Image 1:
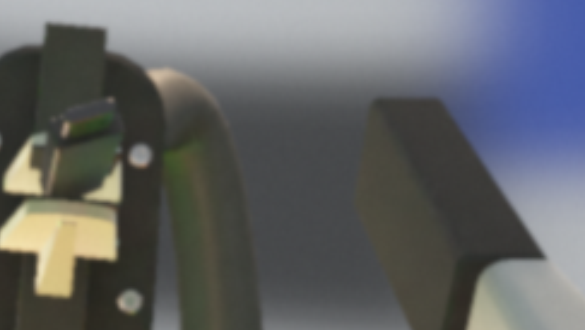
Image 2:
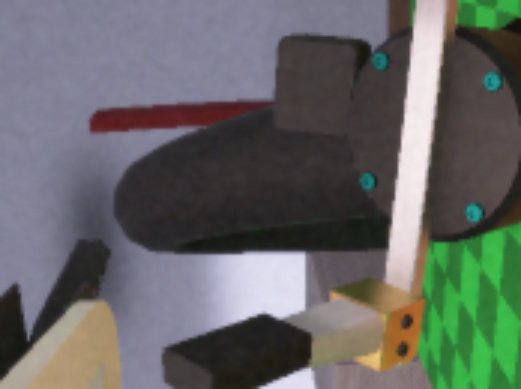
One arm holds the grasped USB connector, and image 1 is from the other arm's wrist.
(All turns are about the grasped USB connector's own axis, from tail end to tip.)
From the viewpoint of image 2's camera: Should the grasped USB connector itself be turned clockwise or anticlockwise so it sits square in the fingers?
anticlockwise
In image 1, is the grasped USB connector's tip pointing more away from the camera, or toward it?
toward
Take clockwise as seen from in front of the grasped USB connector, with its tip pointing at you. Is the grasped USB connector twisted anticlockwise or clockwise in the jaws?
anticlockwise
